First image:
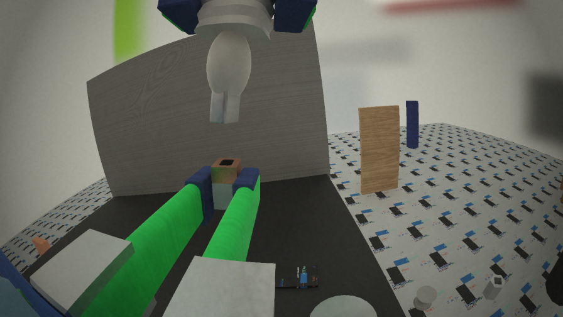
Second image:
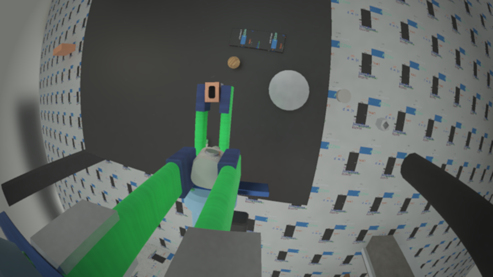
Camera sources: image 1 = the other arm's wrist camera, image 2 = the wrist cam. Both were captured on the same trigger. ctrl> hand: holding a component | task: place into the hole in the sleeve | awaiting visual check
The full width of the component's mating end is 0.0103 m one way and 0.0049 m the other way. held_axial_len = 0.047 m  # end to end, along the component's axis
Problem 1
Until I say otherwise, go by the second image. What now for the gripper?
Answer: Swing the component's rear end 4° left, pivoting on its tip. Roll it 14° counterclockwise, as seen from its rear end. Shift the component 8.5 mm left and 50.2 mm toward the top of the picture. Then slide it straight in.
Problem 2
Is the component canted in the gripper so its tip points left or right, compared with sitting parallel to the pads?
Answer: left
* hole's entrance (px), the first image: (226, 162)
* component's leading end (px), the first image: (224, 121)
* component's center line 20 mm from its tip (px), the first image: (231, 51)
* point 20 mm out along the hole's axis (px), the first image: (226, 125)
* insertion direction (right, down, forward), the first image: [-0.03, 0.97, 0.25]
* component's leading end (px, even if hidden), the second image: (216, 151)
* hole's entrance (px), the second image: (211, 92)
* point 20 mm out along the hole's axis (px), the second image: (206, 91)
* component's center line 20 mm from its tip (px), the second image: (212, 159)
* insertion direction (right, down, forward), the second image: [0.05, -0.22, 0.97]
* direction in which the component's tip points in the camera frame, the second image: [-0.02, -0.22, 0.98]
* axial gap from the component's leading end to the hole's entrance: 25.7 mm
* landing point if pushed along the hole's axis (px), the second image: (221, 144)
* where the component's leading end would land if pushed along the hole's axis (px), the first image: (227, 206)
